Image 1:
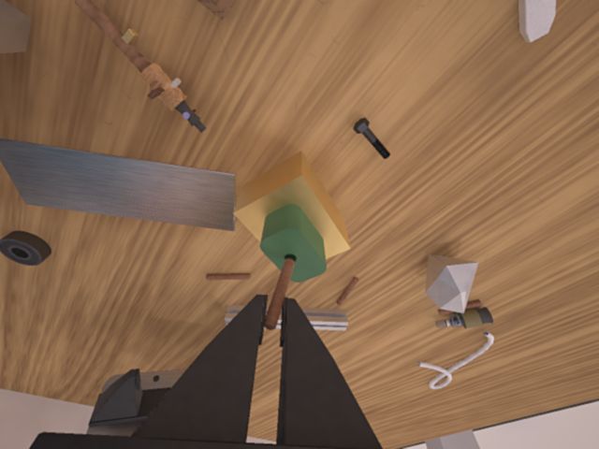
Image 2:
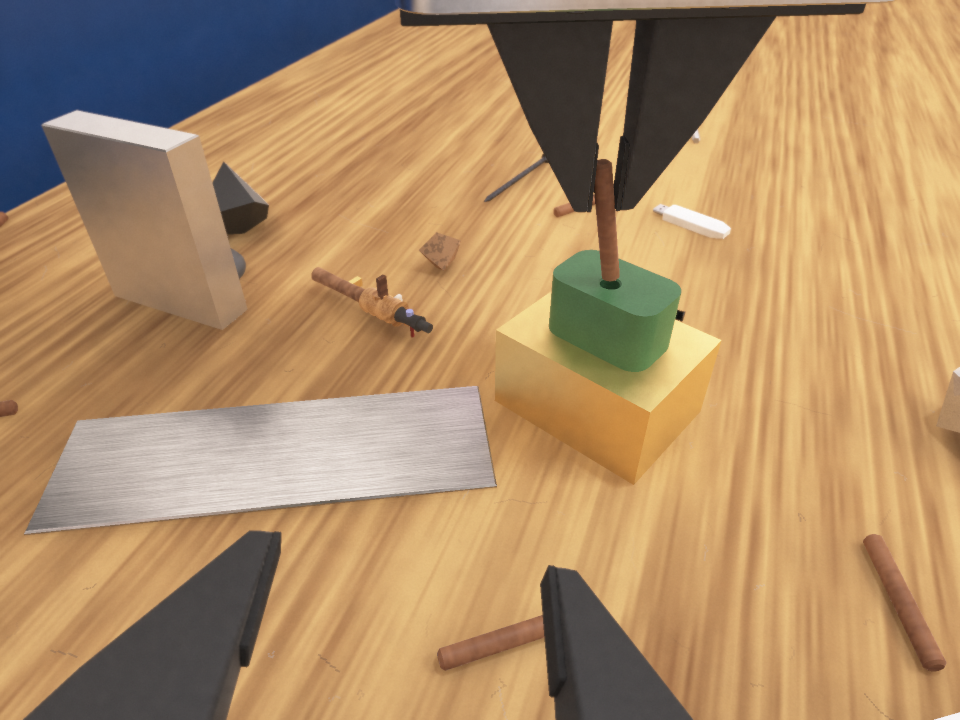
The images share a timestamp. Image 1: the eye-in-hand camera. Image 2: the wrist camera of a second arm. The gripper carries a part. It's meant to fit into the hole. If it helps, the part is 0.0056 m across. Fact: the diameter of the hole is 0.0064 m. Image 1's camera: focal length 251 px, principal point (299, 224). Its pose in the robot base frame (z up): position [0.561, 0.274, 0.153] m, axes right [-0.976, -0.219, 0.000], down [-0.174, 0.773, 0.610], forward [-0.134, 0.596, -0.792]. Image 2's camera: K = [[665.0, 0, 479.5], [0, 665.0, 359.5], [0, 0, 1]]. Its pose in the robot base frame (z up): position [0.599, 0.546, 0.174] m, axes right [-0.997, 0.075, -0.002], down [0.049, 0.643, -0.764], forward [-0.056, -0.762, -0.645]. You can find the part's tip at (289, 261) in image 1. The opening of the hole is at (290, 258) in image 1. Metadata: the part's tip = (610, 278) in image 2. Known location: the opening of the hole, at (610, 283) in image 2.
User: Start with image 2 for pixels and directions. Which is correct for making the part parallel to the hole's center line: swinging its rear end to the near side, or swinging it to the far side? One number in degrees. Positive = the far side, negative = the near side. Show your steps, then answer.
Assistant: Tip at (610, 278)
30 mm back along its center line: (604, 193)
If it were straight, that would be at (623, 190)
The difference has a component of 2.6 px to the near side
At about 1.55 px/mm, that's 2.6 / 1.55 = 1.7 mm
Its rear end leans asin(1.7 / 30) = 3° that way, so its tip points to the far side
So: 3

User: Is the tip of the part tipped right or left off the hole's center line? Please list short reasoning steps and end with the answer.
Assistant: Tip at (610, 278)
30 mm back along its center line: (604, 193)
If it were straight, that would be at (623, 190)
The difference has a component of 19.2 px left
At about 3.51 px/mm, that's 19.2 / 3.51 = 5.5 mm
Its rear end leans asin(5.5 / 30) = 11° that way, so its tip points right
So: right
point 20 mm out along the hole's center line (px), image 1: (288, 288)
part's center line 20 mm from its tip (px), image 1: (280, 290)
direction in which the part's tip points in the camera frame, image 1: [0.19, -0.57, 0.80]
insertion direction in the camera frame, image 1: [0.00, -0.61, 0.79]
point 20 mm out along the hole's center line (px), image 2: (618, 227)
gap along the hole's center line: 1.9 mm
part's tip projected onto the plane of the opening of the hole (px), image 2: (610, 283)
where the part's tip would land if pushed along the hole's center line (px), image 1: (290, 258)
